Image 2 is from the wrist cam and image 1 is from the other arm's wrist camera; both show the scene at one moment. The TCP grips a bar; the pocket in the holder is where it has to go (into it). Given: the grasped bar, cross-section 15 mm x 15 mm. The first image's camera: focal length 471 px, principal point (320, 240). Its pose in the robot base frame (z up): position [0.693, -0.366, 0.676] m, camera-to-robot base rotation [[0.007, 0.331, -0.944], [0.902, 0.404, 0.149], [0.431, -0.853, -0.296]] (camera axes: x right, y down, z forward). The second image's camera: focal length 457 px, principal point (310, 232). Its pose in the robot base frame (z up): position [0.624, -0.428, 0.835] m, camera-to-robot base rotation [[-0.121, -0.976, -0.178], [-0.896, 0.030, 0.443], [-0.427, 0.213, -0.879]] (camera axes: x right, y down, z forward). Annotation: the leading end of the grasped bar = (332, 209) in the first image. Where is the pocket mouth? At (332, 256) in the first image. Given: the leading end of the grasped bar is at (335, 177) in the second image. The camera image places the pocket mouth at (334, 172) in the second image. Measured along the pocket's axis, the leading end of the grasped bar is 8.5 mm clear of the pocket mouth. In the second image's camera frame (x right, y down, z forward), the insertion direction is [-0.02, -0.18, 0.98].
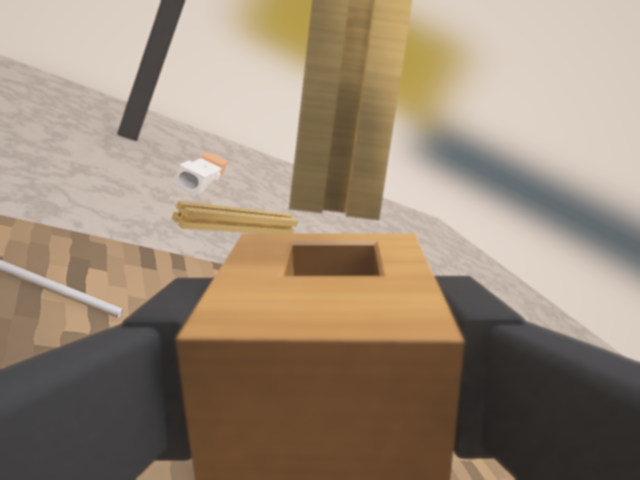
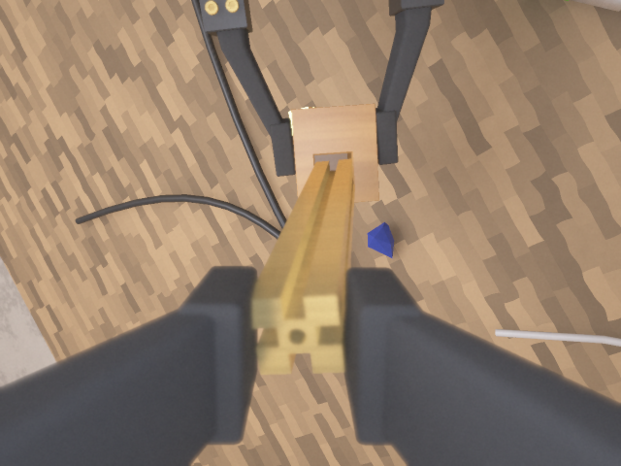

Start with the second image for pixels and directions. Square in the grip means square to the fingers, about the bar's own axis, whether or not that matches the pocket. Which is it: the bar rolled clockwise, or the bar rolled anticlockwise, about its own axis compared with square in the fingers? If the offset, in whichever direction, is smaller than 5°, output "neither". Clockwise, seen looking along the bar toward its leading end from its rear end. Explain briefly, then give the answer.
Across its leading end, its midline runs from (317, 179) to (353, 176)
Square in the fingers, that would run from (317, 177) to (353, 178)
So it's rolled about 7° anticlockwise
=> anticlockwise
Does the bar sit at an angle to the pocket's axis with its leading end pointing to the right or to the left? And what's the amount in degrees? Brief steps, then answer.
Leading end at (335, 177)
50 mm back along its center line: (327, 212)
If it were straight, that would be at (346, 187)
The difference has a component of 19.1 px to the left
At about 3.15 px/mm, that's 19.1 / 3.15 = 6.1 mm
Its rear end leans asin(6.1 / 50) = 7° that way, so its leading end points to the right
=> 7° right
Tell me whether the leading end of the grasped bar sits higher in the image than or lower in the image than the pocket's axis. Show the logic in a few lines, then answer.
Leading end at (335, 177), pocket at (334, 172)
Gap along the axis ≈ 8.5 mm
Pushed straight in, it lands at (334, 176)
Its miss has a component of 3.9 px toward the bottom of the picture
Scale that way ≈ 2.29 px/mm
Offset = 3.9 / 2.29 = 1.7 mm
=> lower
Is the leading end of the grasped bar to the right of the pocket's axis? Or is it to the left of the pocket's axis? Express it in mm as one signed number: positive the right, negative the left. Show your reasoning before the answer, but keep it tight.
Leading end at (335, 177), pocket at (334, 172)
Gap along the axis ≈ 8.5 mm
Pushed straight in, it lands at (334, 176)
Its miss has a component of 0.0 px to the left
Scale that way ≈ 2.27 px/mm
Offset = 0.0 / 2.27 = 0.0 mm
=> 0.0
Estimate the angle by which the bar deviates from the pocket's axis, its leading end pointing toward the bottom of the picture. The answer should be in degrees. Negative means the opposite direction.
-9
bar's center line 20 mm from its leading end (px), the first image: (347, 94)
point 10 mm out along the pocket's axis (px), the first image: (332, 203)
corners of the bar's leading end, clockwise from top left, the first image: (293, 200), (370, 209), (379, 220), (288, 209)
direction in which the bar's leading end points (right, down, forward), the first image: [-0.12, 0.98, 0.18]
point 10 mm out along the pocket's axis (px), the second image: (335, 174)
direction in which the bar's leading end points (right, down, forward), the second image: [0.11, -0.34, 0.94]
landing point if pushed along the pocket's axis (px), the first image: (333, 253)
